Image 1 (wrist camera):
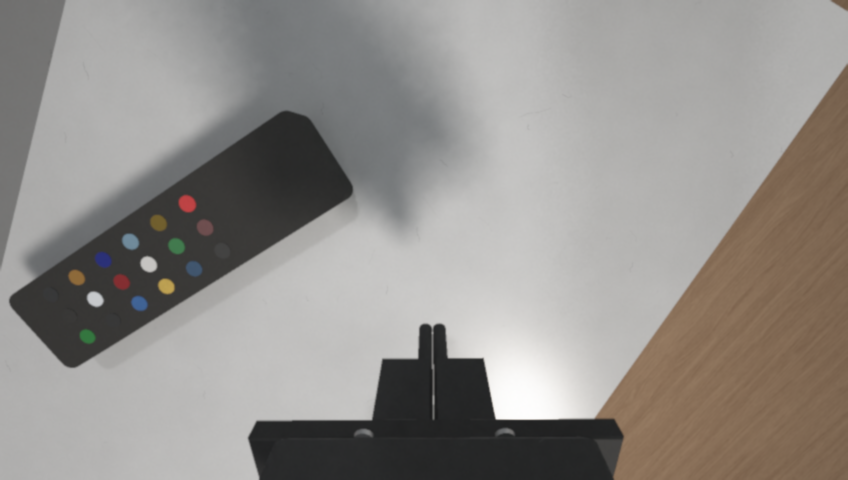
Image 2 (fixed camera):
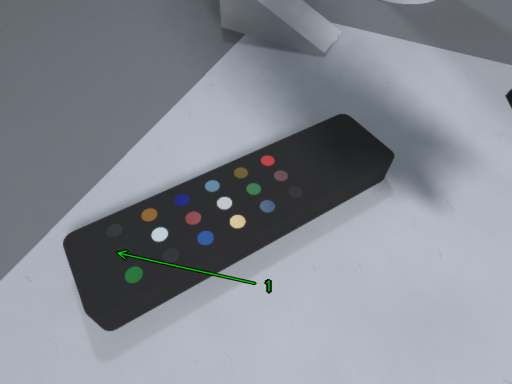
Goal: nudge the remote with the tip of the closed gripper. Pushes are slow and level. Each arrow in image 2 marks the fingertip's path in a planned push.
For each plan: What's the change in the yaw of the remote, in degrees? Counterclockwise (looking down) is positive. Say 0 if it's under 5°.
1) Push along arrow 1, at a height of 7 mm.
-20
